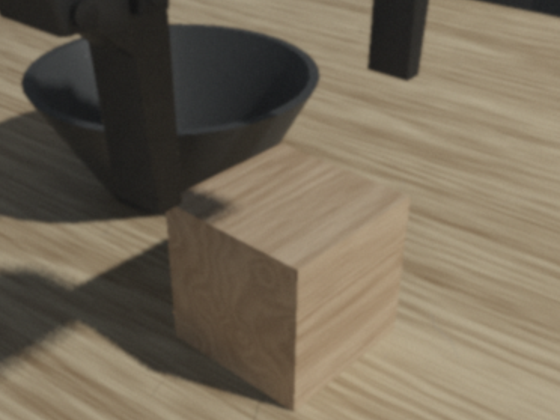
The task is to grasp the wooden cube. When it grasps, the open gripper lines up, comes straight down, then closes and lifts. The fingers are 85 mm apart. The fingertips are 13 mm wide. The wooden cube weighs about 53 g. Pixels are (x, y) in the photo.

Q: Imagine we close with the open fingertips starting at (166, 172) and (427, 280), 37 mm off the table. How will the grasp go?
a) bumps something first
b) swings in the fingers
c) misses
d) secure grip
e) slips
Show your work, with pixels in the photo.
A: Way in: clear.
The fingers overlap it by 8 mm from their tips.
Width at the pads: 45 mm
Once gripped, the pads press on it head-on.
Weight: about 53 g
Center of mass: (287, 269), 1 mm horizontally from the middle of where it's gripped
The pads can hold that.
Answer: d
